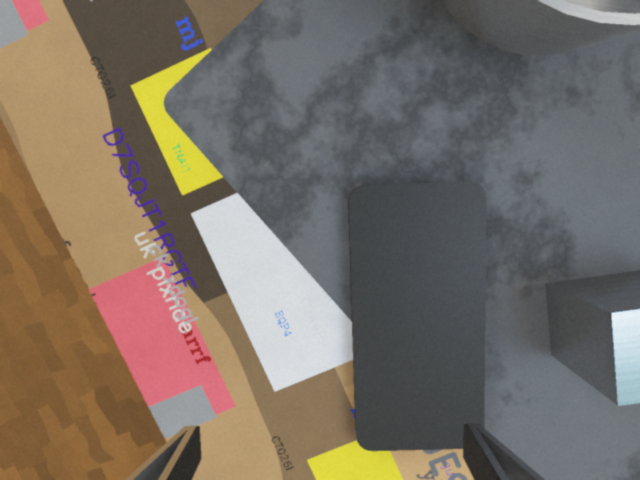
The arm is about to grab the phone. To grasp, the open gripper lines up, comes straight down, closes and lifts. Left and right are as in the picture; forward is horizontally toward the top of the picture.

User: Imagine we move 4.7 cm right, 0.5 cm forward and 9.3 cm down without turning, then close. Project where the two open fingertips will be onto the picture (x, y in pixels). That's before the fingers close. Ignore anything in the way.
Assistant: [346, 323] and [498, 321]

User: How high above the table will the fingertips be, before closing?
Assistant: 0.5 cm

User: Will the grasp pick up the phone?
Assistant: Yes.

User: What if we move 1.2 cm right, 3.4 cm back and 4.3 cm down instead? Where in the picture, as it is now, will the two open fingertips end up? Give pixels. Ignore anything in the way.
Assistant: [264, 457] and [454, 456]

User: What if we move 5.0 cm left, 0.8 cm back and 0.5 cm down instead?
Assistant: [44, 455] and [290, 454]
